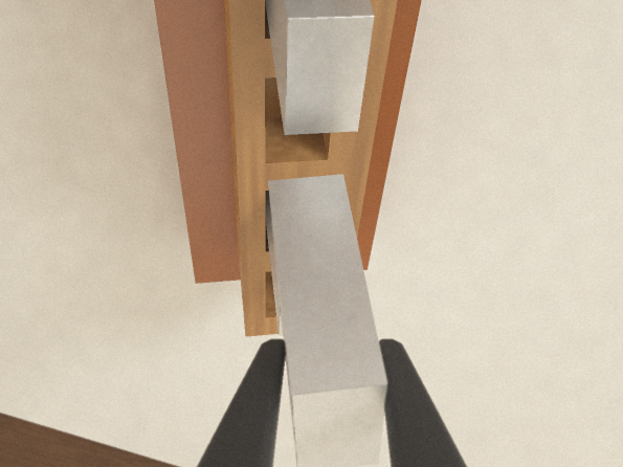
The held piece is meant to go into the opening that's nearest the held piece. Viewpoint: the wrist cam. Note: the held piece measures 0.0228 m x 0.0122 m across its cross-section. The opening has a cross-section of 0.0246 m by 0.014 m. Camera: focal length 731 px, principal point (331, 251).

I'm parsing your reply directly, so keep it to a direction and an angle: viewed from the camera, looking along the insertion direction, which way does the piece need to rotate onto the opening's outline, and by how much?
clockwise 3°
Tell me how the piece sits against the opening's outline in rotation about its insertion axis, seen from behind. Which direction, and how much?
Counterclockwise, 3 degrees
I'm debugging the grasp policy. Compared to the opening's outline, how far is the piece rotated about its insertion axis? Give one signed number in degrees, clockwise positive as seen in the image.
-3°
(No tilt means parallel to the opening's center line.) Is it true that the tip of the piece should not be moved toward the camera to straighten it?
No
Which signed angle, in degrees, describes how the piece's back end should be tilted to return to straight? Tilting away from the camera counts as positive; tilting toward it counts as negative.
+7°
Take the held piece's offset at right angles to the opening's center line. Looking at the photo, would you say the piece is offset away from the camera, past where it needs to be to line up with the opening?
No
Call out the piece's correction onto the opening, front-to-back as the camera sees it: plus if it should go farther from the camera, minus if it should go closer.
+9 mm
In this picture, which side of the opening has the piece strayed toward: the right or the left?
It has strayed toward the left.
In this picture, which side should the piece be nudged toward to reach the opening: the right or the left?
It should be nudged toward the right.
